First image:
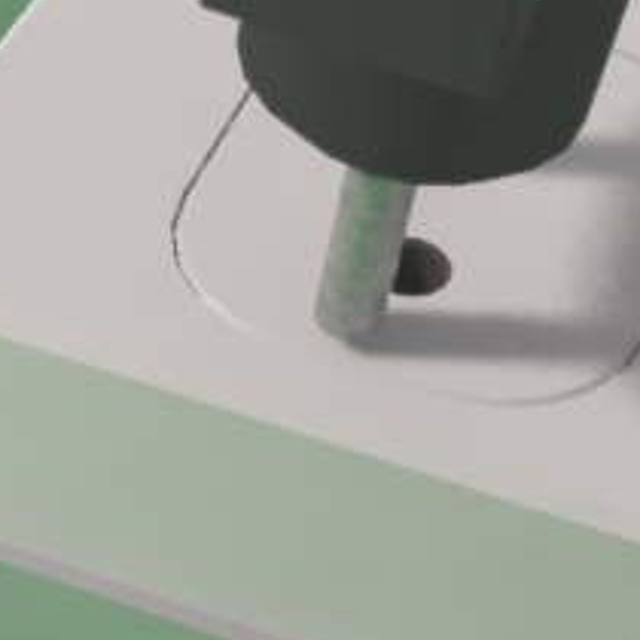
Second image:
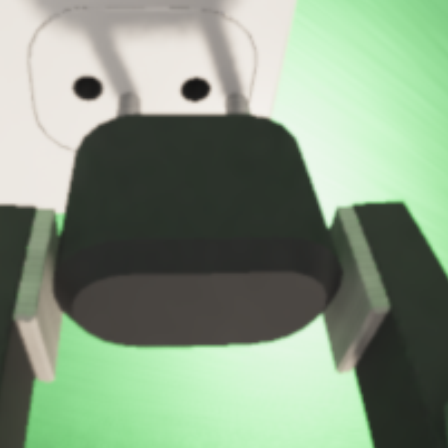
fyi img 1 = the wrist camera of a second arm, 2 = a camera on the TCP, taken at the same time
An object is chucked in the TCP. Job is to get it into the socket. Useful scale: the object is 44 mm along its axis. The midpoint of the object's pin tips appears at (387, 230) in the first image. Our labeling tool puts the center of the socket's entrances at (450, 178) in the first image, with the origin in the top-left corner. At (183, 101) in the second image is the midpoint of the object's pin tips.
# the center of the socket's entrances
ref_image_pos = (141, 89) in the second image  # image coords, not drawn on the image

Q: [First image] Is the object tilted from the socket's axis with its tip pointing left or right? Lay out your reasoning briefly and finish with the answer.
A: Tip at (387, 230)
10 mm back along its center line: (417, 112)
If it were straight, that would be at (405, 111)
The difference has a component of 11.8 px right
At about 16.07 px/mm, that's 11.8 / 16.07 = 0.7 mm
Its back end leans asin(0.7 / 10) = 4° that way, so its tip points left
Answer: left
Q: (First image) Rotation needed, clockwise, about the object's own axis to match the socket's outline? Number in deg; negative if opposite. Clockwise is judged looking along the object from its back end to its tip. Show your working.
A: Across its tip, its midline runs from (357, 220) to (418, 240)
Matched to the socket, that would run from (358, 219) to (417, 241)
So it's rolled about 2° counterclockwise
Answer: 2
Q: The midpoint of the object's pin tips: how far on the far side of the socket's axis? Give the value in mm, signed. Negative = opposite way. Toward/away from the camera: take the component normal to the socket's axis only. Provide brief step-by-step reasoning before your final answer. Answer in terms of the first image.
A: The first image: tip at (387, 230), socket at (450, 178)
The second image: tip at (183, 101), socket at (141, 89)
Let g be the gap along the axis, d the offset away from the first image's camera, and s the offset to the right in the first image
s ≈ -3.5 mm
In the first image it looks -4.0 mm out along the axis: 0.76 g + 0.64 d + 0.01 s = -4.0
In the second image it looks 7.2 mm across the axis (right is positive): -0.99 d - 0.15 s = 7.2
Solving: g = 0.5 mm, d = -6.7 mm
Answer: -6.7
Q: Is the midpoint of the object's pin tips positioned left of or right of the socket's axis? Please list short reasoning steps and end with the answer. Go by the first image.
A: Tip at (387, 230), socket at (450, 178)
Gap along the axis ≈ 0.5 mm
Pushed straight in, it lands at (387, 236)
Its miss has a component of 53.2 px left
Scale that way ≈ 15.02 px/mm
Offset = 53.2 / 15.02 = 3.5 mm
Answer: left
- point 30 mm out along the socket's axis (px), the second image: (145, 223)
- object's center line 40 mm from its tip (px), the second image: (199, 287)
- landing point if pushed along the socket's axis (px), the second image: (182, 99)
